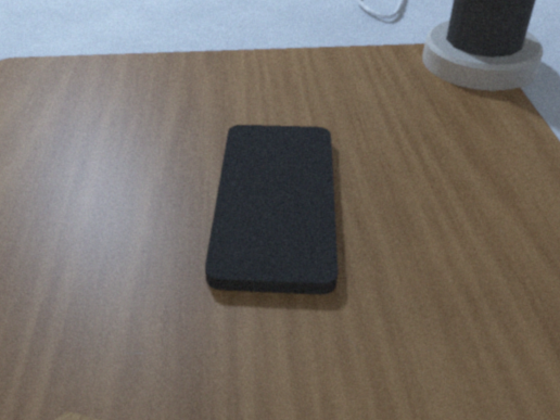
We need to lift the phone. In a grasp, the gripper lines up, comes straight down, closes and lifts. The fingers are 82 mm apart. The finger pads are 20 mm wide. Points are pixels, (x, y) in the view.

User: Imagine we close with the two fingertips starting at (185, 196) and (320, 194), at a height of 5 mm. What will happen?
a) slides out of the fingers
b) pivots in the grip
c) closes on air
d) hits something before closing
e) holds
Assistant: d
